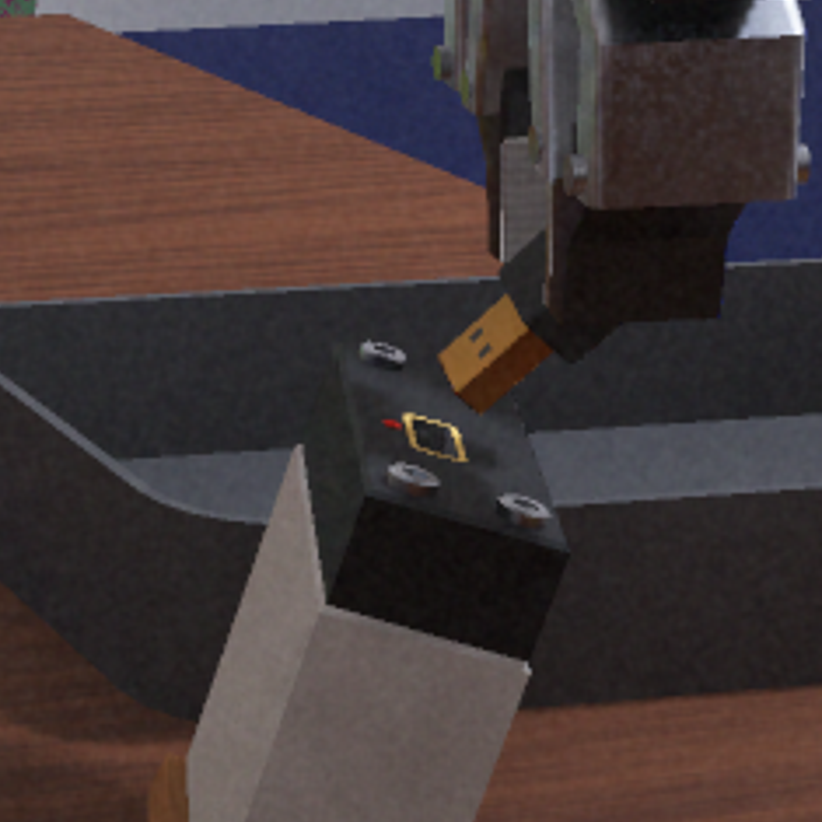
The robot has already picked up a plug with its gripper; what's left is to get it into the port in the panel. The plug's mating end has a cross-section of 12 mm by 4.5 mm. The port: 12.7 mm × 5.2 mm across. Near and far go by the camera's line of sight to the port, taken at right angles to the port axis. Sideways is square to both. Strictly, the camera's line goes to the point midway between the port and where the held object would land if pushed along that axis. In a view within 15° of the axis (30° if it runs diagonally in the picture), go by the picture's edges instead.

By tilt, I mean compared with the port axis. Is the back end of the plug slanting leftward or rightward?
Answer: It slants rightward.

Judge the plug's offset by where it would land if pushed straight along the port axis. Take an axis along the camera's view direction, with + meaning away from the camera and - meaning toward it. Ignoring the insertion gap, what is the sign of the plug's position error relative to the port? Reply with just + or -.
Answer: -

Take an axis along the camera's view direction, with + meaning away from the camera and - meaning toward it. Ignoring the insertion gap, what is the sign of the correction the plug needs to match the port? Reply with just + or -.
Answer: +
